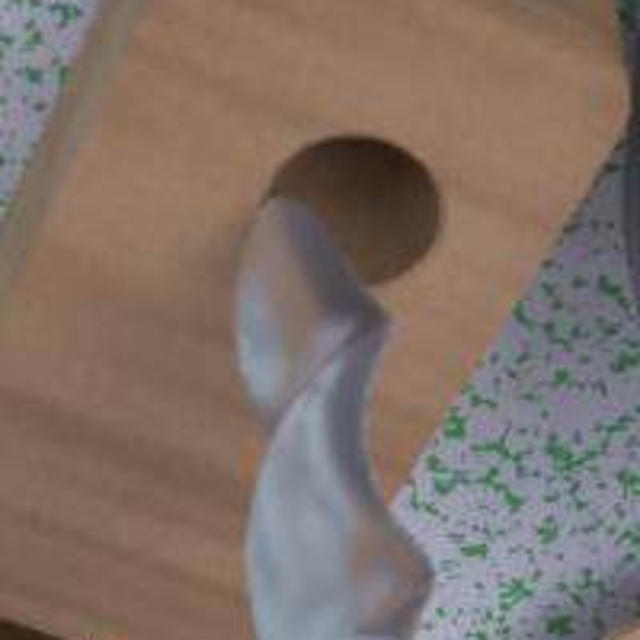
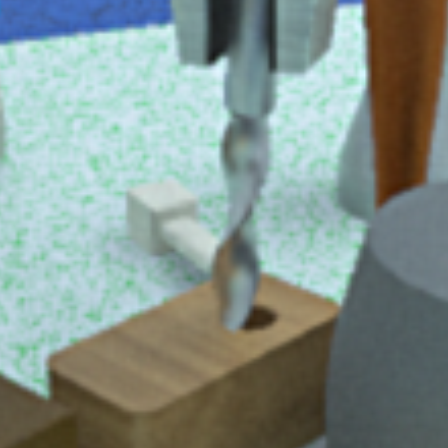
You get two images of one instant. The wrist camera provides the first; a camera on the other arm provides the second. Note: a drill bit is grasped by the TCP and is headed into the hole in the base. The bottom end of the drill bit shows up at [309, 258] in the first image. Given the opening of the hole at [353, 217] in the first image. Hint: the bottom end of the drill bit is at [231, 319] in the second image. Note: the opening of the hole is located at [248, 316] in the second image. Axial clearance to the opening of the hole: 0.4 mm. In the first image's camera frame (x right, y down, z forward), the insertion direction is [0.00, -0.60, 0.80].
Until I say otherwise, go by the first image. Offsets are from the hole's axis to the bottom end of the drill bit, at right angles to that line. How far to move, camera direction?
3.1 mm toward the camera.
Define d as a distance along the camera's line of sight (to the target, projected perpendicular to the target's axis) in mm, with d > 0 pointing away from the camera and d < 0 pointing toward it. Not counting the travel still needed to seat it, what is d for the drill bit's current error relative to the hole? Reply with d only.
3.1
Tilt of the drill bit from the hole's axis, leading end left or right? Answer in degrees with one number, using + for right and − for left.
-4
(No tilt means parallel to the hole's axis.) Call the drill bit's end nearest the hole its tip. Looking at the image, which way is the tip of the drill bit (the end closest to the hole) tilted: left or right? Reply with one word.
left
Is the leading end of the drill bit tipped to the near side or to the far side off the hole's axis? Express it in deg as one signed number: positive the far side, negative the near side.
2
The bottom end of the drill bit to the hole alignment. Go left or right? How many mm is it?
2.9 mm right
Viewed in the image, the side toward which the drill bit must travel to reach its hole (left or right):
Right
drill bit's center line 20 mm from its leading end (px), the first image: [325, 422]
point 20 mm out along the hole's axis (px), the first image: [349, 389]
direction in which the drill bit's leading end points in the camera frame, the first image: [-0.08, -0.57, 0.82]
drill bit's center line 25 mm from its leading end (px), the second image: [240, 210]
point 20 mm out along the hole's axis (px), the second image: [248, 230]
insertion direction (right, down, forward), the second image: [0.02, 0.91, 0.42]
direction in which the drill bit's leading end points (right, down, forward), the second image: [-0.06, 0.91, 0.41]
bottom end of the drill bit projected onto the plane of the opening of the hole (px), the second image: [231, 321]
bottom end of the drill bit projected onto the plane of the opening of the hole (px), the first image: [309, 255]
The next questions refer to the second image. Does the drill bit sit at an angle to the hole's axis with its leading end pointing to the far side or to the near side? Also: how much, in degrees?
1° to the near side
